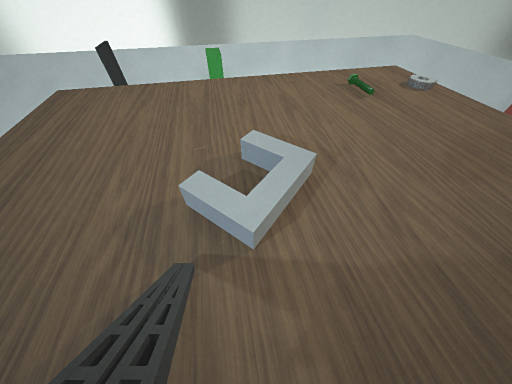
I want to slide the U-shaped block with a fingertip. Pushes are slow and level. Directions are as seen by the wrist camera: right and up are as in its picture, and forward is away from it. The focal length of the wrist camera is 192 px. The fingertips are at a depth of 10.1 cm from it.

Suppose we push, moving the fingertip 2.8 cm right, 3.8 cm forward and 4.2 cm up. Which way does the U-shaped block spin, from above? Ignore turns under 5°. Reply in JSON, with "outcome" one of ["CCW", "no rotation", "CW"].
{"outcome": "CW"}
